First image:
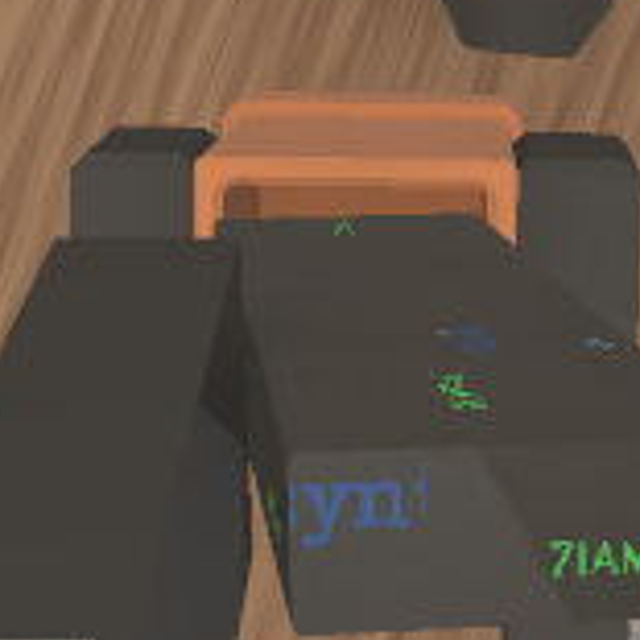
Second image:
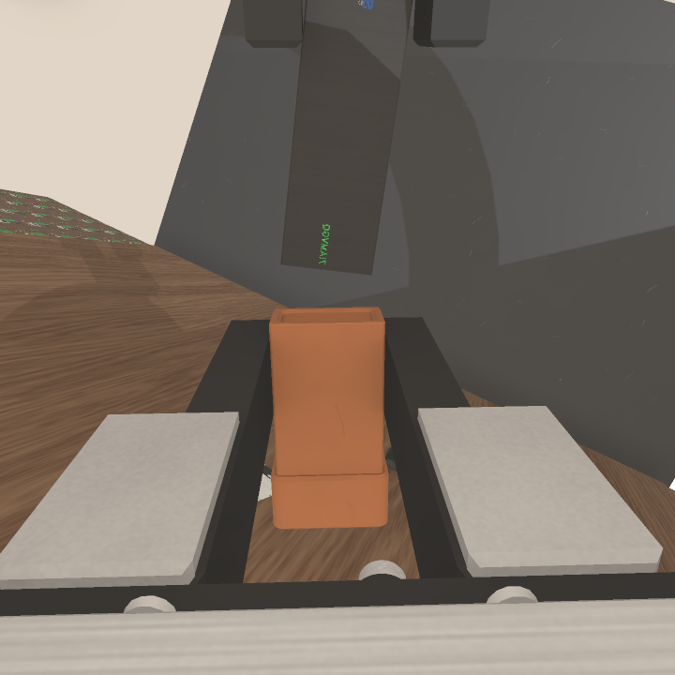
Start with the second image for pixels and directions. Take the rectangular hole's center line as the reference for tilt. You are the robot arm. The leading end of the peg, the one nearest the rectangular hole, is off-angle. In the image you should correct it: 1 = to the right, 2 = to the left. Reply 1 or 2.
1
